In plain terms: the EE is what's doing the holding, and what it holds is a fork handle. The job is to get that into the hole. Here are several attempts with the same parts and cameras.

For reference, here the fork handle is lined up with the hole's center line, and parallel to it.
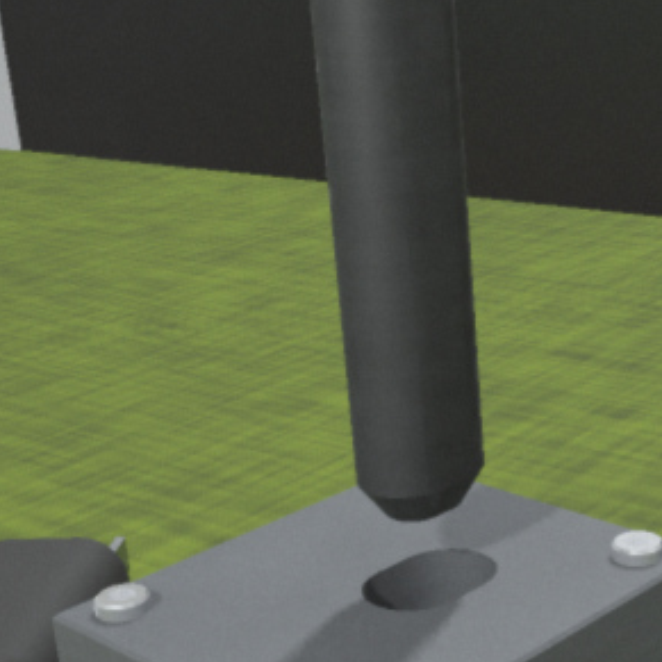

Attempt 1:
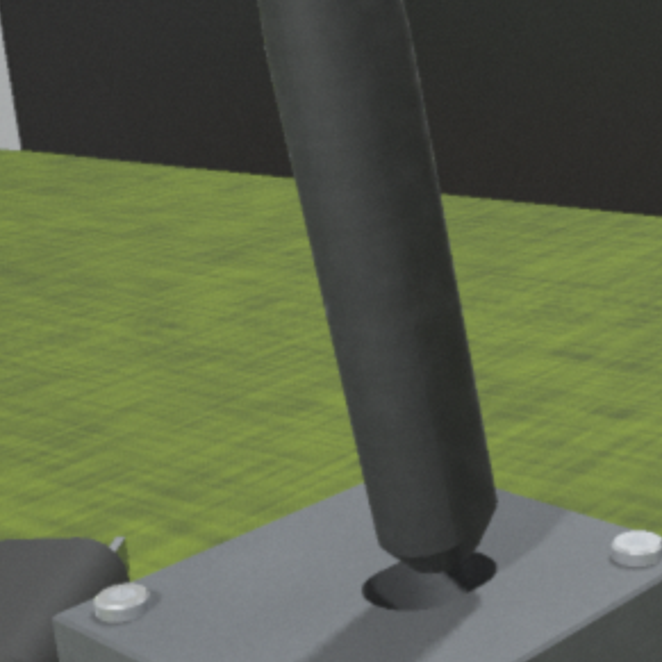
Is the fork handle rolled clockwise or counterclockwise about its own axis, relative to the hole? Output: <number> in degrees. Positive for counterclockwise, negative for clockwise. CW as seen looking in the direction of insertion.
10
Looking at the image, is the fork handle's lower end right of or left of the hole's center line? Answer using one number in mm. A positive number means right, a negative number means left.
2
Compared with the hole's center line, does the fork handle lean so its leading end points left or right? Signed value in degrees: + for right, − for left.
6

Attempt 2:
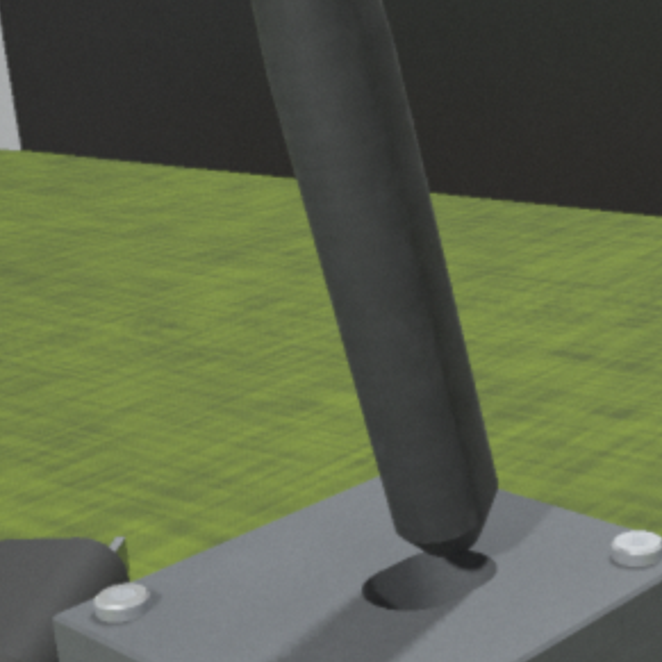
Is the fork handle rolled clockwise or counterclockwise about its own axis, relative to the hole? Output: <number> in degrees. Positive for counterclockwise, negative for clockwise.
26
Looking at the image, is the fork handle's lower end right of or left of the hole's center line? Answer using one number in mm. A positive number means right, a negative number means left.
3
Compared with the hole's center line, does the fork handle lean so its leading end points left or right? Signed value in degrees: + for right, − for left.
9

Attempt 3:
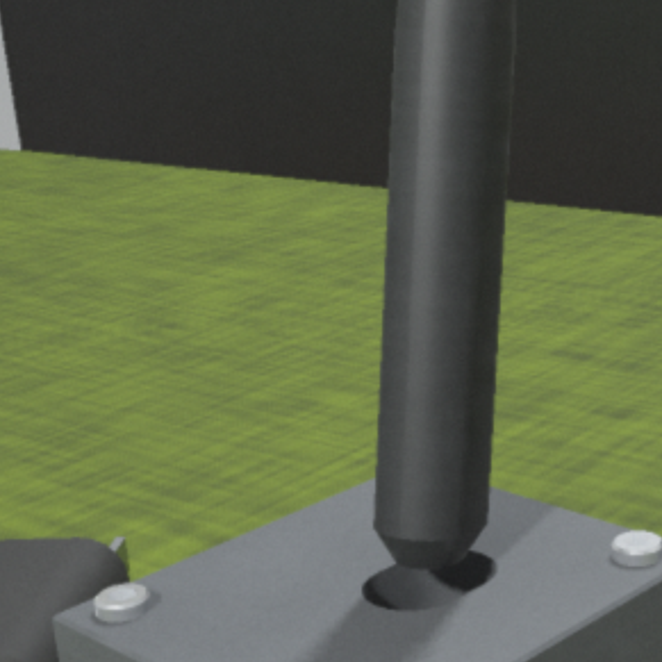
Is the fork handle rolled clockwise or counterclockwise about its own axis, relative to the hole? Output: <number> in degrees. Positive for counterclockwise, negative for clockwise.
19
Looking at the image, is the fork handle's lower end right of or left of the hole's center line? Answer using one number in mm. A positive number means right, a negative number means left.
0
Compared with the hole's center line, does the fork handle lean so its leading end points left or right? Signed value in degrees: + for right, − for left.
-7

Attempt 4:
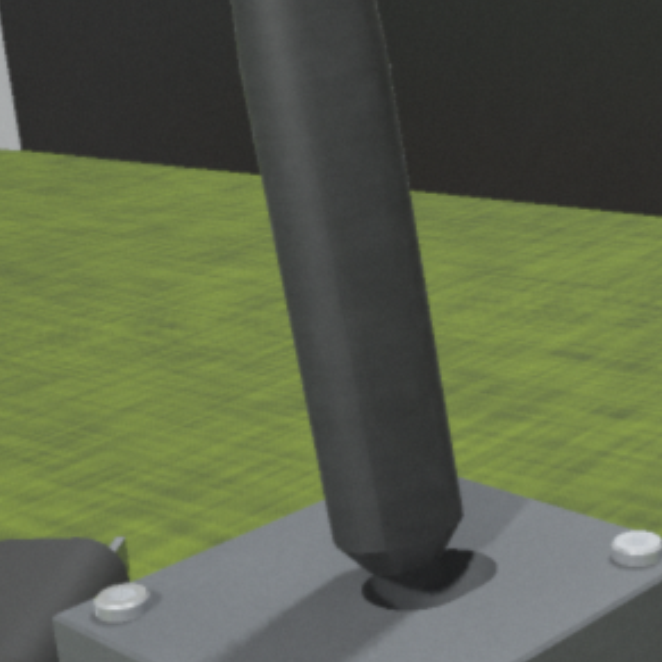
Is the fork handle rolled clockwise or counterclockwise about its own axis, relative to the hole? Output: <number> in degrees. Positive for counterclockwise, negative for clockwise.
-18
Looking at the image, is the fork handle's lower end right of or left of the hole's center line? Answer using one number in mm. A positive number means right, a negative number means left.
-3
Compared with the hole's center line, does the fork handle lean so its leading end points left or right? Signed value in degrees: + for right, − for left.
5

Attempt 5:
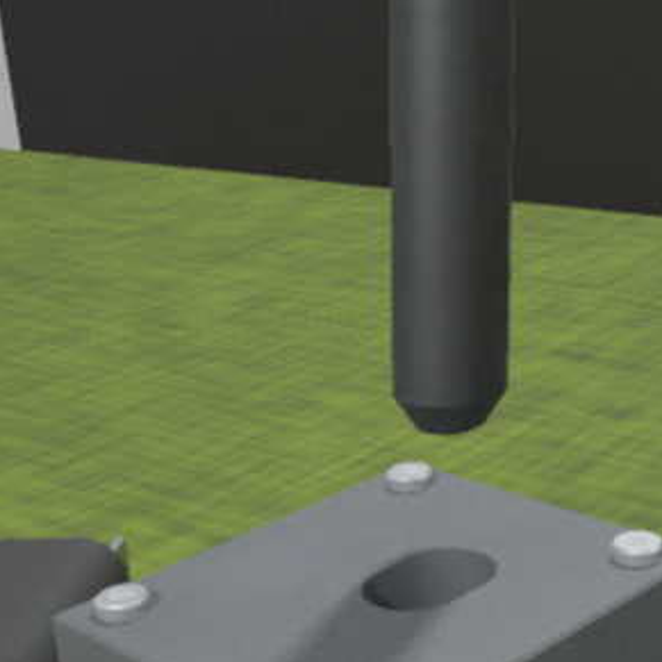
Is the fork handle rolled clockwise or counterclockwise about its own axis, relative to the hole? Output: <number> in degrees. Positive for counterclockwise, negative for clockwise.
11
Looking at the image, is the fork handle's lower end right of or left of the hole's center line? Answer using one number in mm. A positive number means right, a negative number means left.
4
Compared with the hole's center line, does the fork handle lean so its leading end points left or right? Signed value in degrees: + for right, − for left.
-4

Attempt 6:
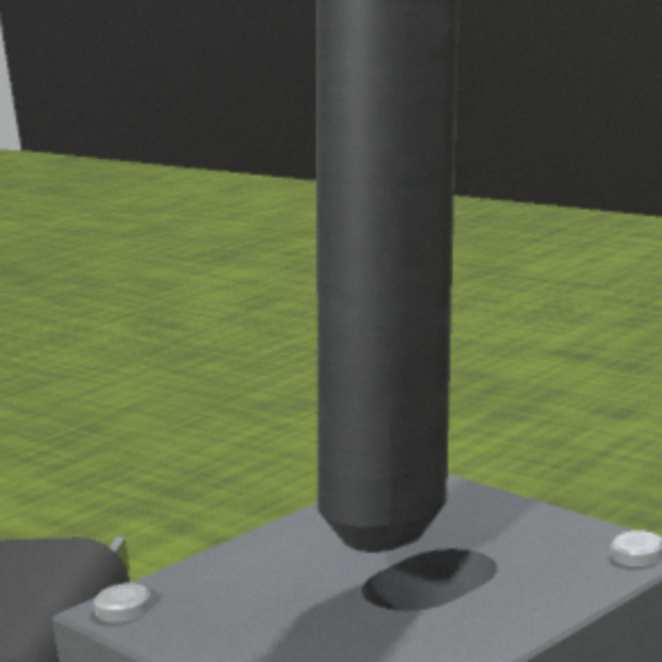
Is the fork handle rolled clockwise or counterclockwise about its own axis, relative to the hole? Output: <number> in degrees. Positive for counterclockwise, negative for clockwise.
0
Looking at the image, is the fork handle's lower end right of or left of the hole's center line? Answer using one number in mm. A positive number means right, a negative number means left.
-5
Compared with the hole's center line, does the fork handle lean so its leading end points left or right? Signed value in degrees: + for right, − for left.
-5

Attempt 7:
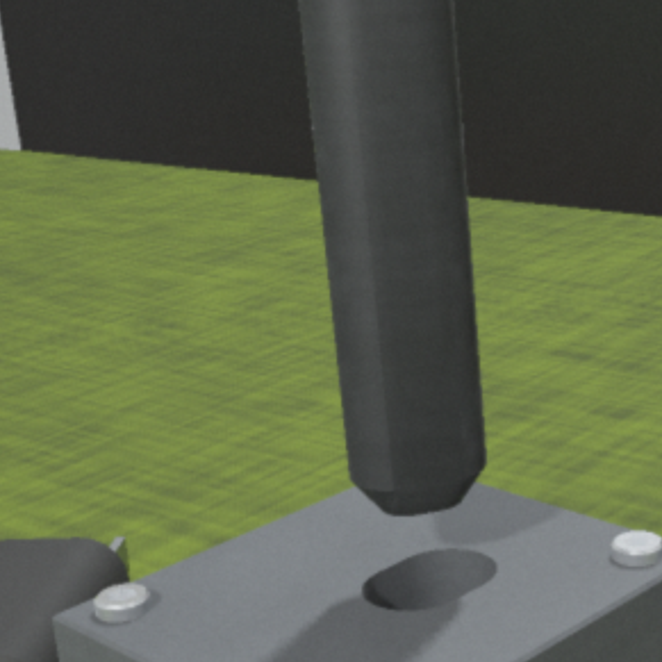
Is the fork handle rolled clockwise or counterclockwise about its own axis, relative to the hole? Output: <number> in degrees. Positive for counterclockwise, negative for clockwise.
-30
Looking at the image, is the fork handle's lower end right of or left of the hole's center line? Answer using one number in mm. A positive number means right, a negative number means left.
0
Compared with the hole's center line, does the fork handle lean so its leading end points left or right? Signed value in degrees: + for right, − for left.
0
